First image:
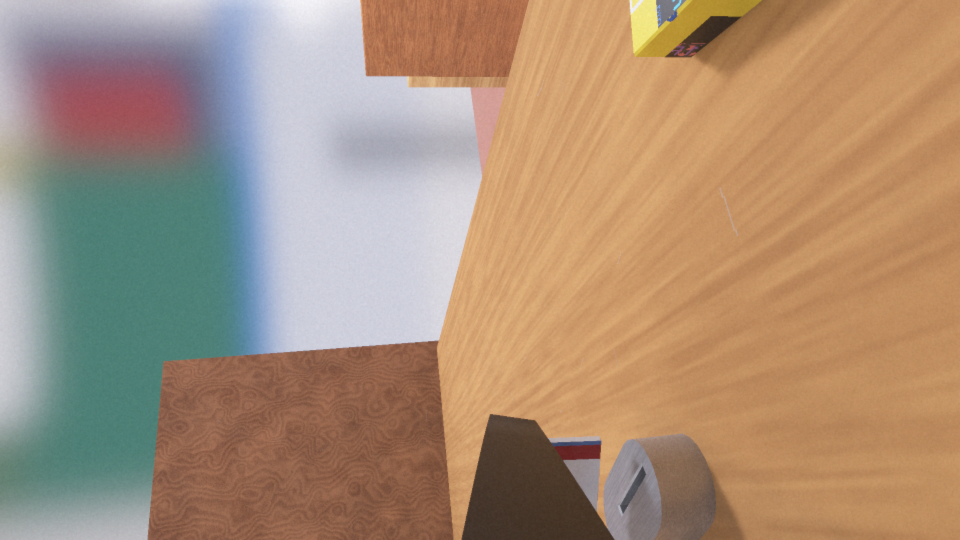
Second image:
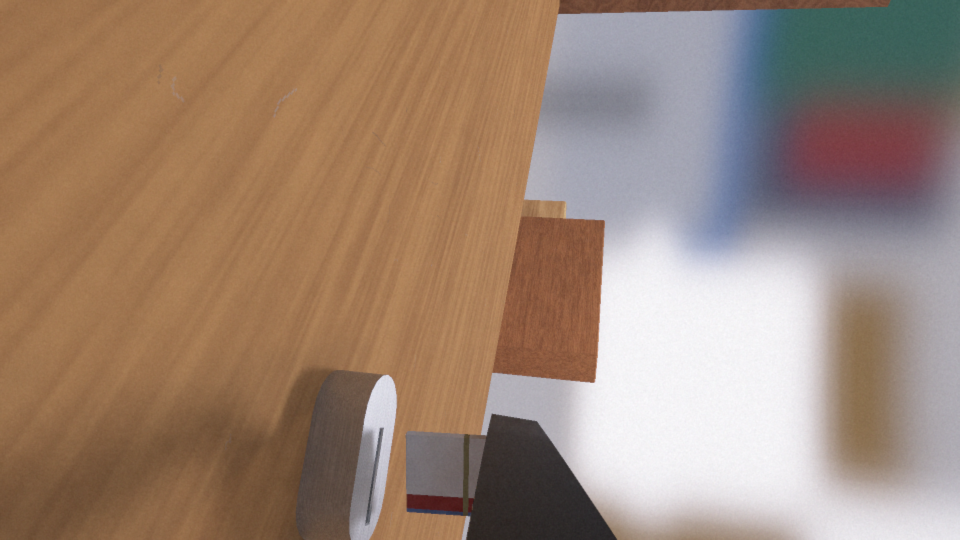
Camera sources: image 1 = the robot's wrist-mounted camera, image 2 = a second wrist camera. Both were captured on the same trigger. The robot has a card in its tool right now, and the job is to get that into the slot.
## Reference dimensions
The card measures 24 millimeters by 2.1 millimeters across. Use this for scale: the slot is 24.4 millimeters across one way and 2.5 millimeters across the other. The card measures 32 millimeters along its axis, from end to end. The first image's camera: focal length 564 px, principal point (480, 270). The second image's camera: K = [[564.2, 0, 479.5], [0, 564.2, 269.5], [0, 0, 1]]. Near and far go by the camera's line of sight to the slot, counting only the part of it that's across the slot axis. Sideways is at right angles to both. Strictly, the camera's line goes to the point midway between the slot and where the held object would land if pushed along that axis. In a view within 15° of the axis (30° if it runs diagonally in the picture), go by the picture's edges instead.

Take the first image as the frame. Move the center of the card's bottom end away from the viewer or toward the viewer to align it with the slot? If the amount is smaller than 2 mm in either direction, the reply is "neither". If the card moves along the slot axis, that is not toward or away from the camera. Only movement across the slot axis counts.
toward

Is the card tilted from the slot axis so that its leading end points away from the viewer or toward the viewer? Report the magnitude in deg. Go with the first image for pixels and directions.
toward, 6°

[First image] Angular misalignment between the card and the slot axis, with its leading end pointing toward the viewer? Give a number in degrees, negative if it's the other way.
6

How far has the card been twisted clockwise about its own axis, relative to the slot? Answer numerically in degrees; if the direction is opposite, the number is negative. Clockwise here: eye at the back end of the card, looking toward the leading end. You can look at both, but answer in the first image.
-27

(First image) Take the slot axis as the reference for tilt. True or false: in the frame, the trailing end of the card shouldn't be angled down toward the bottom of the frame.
False
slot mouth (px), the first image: (631, 490)
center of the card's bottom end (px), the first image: (598, 475)
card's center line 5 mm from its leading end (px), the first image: (580, 476)
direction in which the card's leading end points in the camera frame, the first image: [1.00, -0.02, 0.05]
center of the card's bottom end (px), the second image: (406, 471)
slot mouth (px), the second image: (374, 475)
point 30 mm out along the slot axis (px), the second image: (482, 491)
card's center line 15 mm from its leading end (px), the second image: (459, 475)
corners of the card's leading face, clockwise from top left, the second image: (407, 430), (407, 507), (406, 512), (405, 434)
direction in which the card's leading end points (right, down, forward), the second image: [-1.00, -0.03, 0.08]
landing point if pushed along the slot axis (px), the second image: (382, 468)
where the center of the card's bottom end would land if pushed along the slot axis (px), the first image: (622, 472)

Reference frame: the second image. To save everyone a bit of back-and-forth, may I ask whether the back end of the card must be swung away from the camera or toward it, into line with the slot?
Toward
